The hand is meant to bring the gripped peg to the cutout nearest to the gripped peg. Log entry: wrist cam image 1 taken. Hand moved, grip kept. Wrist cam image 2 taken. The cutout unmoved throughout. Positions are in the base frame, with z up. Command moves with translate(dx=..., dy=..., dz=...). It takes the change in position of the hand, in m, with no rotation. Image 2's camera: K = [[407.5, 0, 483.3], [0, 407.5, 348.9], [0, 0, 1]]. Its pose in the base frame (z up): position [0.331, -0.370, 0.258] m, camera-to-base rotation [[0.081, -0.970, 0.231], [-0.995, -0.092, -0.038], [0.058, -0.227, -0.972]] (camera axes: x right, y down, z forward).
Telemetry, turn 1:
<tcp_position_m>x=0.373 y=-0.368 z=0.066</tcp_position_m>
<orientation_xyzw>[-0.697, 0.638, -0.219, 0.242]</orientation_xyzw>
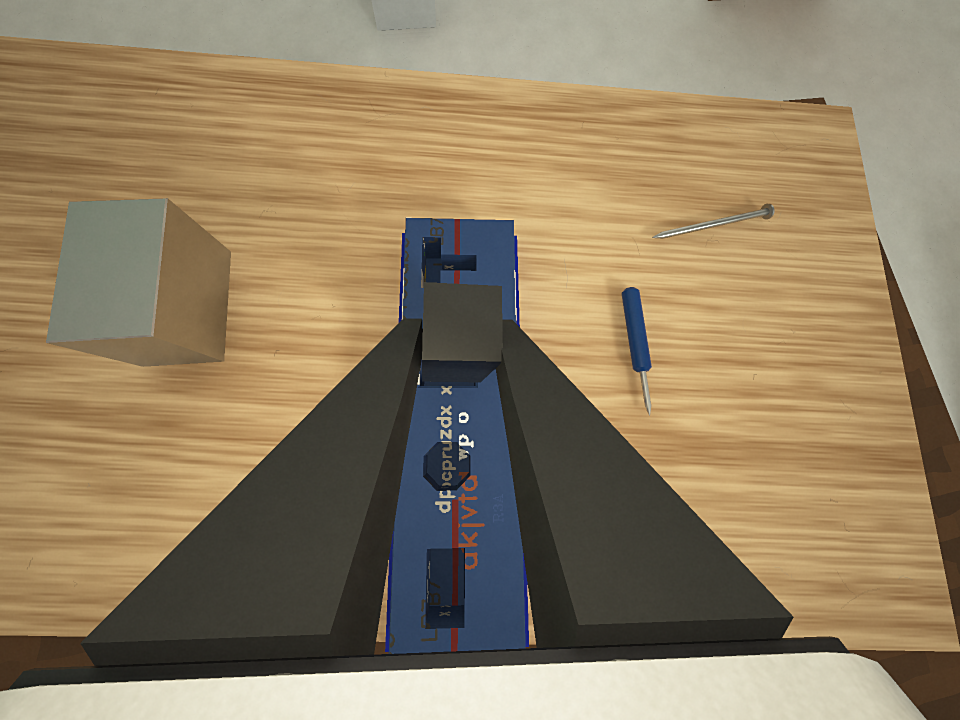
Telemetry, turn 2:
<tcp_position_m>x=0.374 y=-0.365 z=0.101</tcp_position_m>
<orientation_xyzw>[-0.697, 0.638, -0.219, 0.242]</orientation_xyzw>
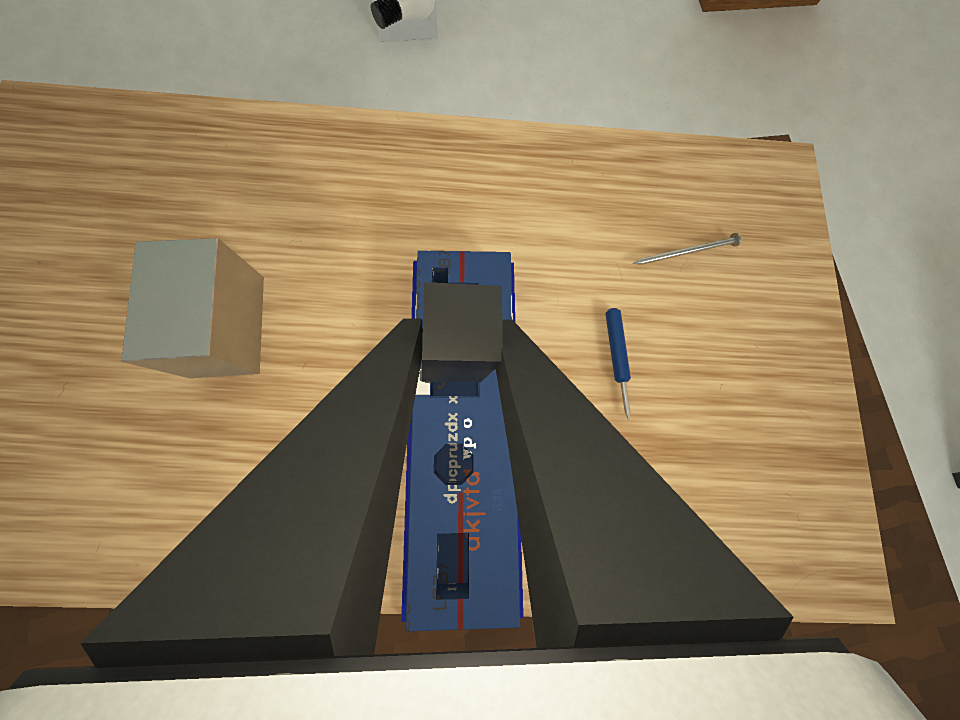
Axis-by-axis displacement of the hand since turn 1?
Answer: x=0.001 y=0.003 z=0.035

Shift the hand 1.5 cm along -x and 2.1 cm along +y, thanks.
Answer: translate(dx=-0.015, dy=0.021, dz=0.000)
